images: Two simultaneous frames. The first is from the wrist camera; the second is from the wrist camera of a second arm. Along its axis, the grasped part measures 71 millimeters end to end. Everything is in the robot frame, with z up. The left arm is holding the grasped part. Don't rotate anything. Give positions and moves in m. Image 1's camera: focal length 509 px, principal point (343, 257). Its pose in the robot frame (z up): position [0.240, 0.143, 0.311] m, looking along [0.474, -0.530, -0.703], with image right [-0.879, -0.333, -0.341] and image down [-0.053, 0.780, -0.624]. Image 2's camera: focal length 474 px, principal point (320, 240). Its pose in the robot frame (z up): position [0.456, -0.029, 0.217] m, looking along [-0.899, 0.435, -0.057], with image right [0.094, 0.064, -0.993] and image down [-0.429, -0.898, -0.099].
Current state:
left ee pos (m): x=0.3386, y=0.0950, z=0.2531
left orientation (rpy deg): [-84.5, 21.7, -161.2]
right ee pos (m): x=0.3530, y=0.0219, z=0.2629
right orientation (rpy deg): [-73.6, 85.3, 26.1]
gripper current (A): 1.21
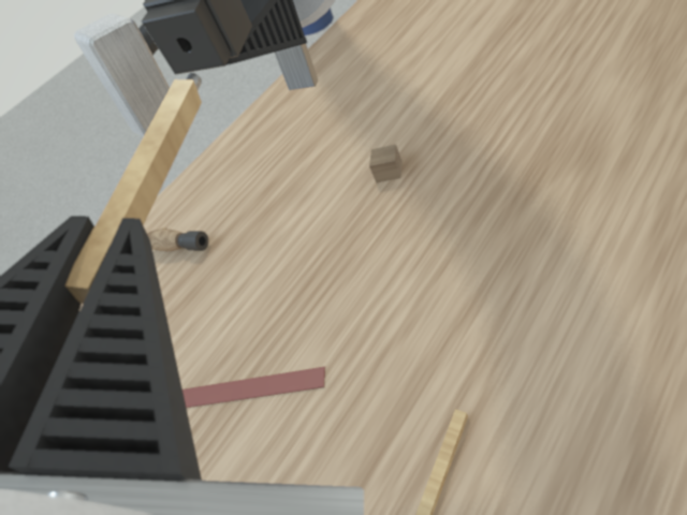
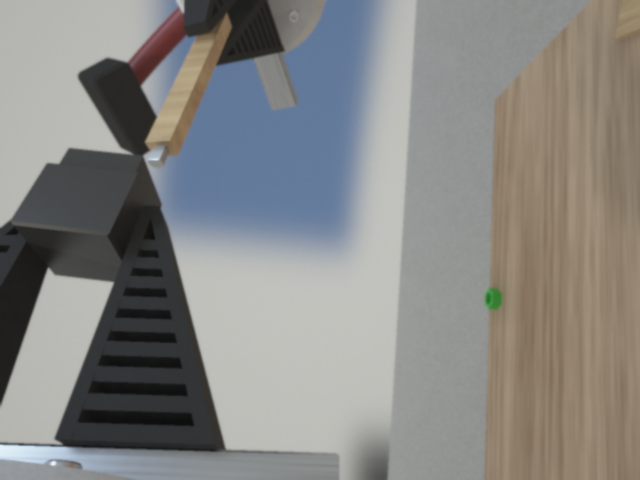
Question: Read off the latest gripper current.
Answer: 1.21 A
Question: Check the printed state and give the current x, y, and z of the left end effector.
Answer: x=0.3386, y=0.0950, z=0.2531
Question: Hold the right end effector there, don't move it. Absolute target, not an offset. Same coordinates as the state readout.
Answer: x=0.3530, y=0.0219, z=0.2629
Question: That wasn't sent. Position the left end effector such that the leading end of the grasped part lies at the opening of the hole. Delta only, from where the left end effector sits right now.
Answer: x=0.0058, y=-0.0089, z=0.0058
